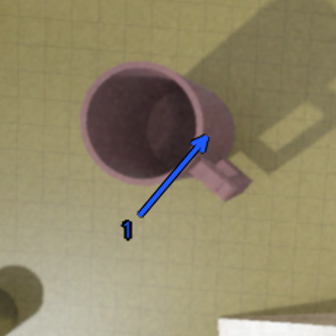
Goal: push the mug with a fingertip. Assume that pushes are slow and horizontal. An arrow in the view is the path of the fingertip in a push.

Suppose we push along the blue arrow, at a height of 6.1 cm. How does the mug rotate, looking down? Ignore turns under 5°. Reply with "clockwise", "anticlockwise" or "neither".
anticlockwise
